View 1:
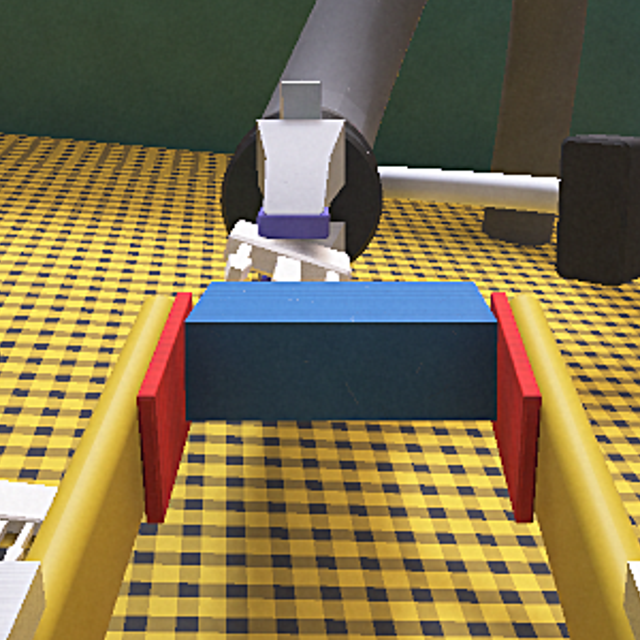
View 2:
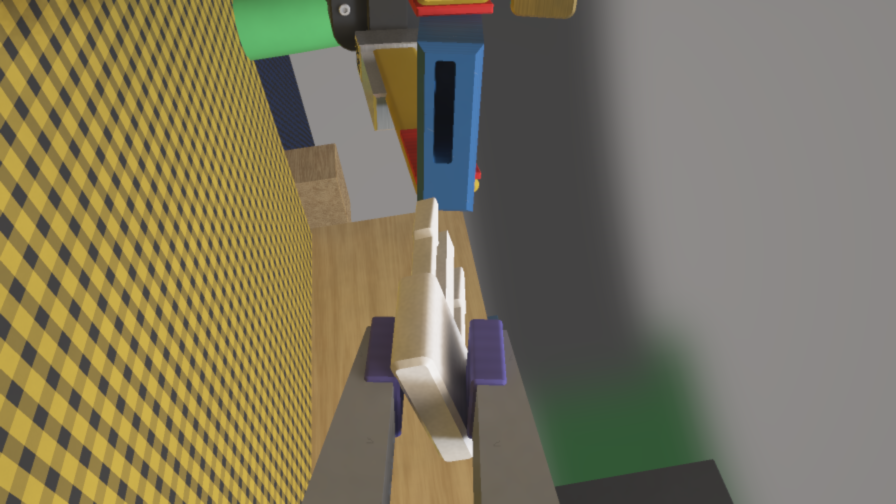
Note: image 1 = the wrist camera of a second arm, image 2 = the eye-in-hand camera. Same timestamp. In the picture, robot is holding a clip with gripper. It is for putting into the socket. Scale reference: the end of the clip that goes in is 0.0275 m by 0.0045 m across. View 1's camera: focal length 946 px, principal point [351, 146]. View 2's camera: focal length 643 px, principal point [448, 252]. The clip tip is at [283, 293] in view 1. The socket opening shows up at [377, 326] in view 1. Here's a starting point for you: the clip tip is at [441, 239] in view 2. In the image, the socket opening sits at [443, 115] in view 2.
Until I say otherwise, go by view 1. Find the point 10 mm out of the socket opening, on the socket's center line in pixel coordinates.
[375, 312]
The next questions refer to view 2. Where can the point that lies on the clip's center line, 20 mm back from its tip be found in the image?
[439, 299]
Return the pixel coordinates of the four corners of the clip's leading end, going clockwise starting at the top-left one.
[415, 201], [435, 197], [464, 274], [447, 277]
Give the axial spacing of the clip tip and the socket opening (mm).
25 mm
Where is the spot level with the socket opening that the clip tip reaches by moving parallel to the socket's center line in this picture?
[442, 181]
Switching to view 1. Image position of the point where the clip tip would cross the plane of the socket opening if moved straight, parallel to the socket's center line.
[273, 325]
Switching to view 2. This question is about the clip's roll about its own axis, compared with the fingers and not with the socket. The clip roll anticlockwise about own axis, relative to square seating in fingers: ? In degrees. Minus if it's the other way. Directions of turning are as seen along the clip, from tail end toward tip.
+18
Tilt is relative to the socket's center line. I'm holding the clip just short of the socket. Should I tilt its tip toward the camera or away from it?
Away from the camera.
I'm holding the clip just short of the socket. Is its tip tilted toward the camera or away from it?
Toward the camera.
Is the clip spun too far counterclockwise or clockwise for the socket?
Counterclockwise
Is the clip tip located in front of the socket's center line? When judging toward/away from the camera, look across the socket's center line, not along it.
no
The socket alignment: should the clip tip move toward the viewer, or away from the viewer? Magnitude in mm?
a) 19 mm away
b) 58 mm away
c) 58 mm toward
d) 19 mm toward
d
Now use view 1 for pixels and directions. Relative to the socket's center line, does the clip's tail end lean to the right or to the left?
left
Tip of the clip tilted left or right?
Right
